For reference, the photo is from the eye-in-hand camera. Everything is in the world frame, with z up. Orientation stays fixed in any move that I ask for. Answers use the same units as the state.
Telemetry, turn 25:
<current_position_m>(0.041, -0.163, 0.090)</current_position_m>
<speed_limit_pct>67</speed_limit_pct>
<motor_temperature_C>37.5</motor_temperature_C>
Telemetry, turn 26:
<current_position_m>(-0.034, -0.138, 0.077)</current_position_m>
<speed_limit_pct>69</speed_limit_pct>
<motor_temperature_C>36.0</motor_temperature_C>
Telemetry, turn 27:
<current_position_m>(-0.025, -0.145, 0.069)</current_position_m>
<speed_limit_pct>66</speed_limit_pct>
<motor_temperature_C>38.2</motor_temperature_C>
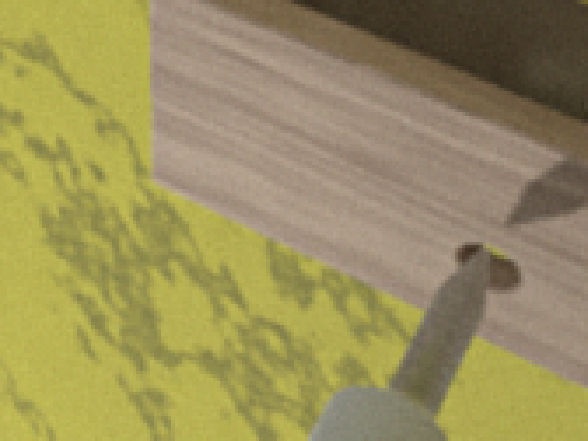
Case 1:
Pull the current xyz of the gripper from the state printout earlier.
(-0.025, -0.145, 0.069)

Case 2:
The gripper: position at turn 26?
(-0.034, -0.138, 0.077)
